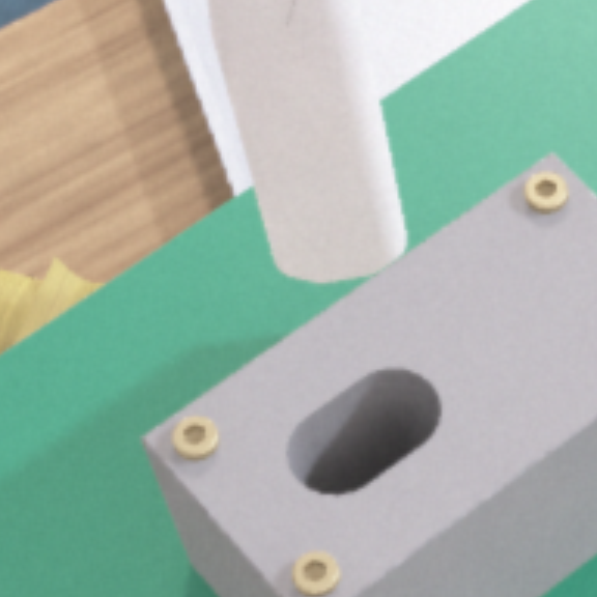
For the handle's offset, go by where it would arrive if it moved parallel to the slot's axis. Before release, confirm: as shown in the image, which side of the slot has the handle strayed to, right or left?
Right
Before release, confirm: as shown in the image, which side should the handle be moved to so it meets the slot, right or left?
Left
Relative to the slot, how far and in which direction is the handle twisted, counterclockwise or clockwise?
It's twisted 29° clockwise.
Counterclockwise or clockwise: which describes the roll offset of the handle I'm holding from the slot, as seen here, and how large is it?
Clockwise, 29°.
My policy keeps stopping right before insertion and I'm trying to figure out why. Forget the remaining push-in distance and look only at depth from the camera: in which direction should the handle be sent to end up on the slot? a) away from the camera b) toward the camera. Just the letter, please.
a
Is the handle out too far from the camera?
No
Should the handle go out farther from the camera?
Yes
